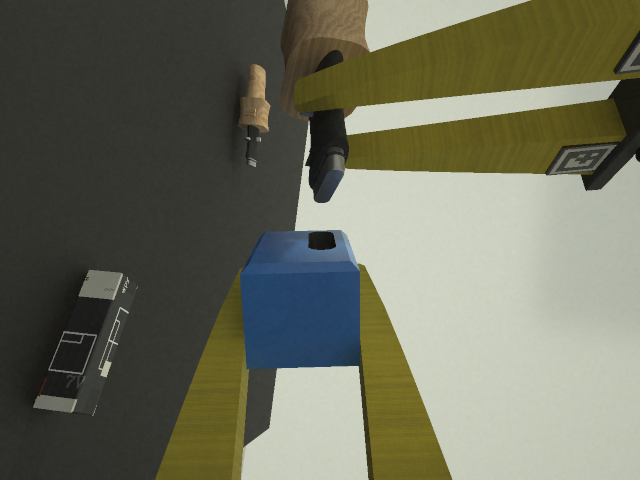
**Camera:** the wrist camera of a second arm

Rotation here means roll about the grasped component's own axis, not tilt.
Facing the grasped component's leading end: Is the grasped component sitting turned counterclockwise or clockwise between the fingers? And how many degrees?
22.7° clockwise

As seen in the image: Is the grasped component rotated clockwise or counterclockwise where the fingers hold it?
clockwise

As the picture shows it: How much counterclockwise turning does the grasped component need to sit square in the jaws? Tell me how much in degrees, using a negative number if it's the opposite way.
22.7

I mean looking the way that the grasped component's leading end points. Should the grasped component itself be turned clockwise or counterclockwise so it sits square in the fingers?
clockwise
